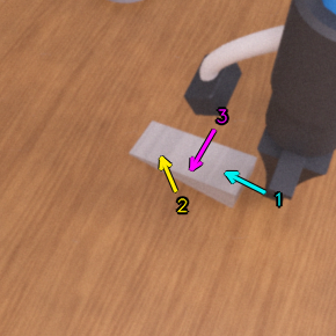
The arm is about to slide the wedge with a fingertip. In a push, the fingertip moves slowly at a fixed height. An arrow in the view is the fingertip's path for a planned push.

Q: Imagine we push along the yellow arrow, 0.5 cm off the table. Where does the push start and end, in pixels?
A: From (175, 190) to (161, 158)

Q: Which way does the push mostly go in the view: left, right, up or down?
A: up

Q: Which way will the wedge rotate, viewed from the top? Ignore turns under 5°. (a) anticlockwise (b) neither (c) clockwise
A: c
